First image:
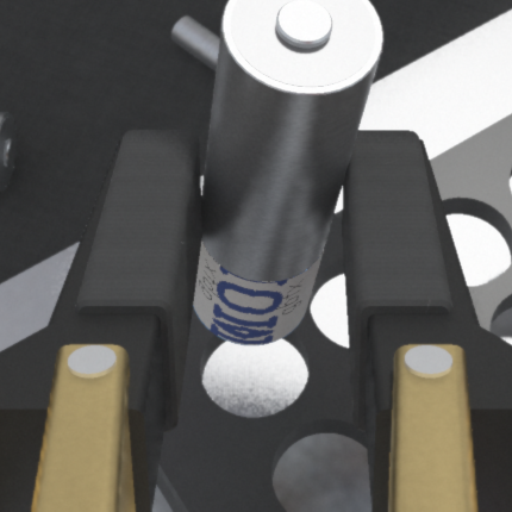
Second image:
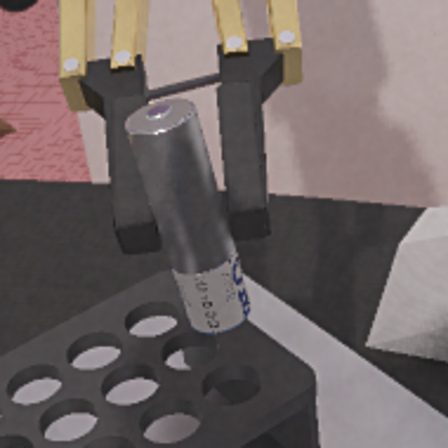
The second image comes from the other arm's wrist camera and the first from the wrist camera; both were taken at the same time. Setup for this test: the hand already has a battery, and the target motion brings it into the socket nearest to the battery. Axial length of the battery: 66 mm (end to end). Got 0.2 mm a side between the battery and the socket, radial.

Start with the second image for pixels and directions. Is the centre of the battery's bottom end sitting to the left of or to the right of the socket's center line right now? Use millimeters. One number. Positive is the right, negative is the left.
0
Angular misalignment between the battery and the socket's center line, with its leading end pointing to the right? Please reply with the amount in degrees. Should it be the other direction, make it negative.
7
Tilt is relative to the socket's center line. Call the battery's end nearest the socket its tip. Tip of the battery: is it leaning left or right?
Right.
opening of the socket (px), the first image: (254, 366)
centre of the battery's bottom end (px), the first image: (249, 292)
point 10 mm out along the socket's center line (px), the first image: (253, 340)
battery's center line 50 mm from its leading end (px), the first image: (287, 105)
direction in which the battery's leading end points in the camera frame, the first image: [-0.12, 0.55, 0.83]
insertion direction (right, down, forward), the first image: [0.00, 0.56, 0.83]
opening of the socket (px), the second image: (231, 384)
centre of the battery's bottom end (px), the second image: (220, 313)
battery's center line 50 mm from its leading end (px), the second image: (174, 164)
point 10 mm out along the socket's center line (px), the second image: (227, 359)
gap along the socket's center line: 27 mm
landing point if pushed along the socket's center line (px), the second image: (231, 384)
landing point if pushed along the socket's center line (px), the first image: (254, 366)
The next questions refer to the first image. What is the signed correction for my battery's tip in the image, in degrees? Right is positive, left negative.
7°
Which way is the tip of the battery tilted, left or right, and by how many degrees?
Left, 7 degrees
